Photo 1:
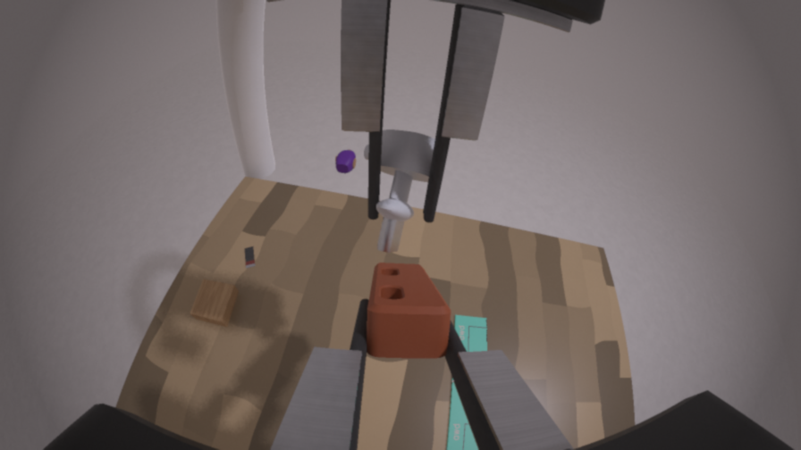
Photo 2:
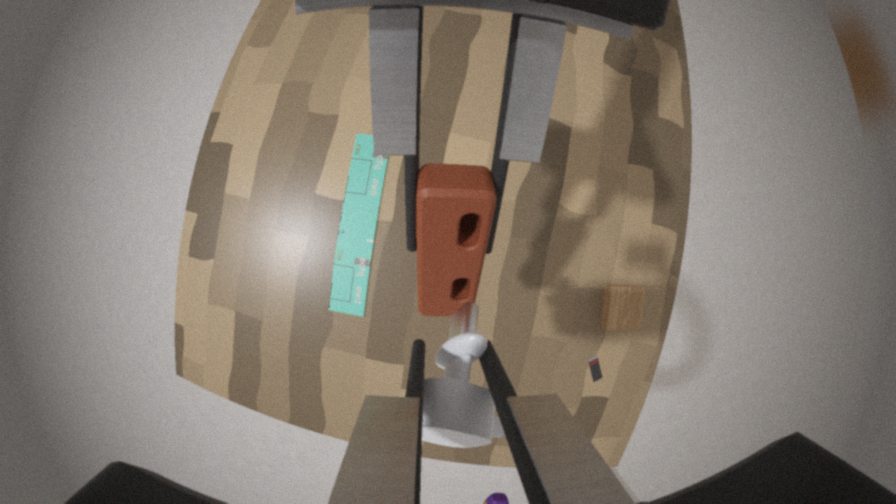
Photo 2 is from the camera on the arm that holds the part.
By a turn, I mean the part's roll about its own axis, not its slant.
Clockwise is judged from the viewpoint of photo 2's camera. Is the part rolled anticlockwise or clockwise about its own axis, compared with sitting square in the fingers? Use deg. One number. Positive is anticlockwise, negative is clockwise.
-23

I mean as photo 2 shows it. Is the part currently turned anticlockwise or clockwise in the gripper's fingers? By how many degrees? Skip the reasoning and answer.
23° clockwise

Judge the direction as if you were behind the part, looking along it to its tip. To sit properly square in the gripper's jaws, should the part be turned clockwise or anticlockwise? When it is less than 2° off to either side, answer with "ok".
Anticlockwise

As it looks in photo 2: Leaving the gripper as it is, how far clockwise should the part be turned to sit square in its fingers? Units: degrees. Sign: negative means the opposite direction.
-23
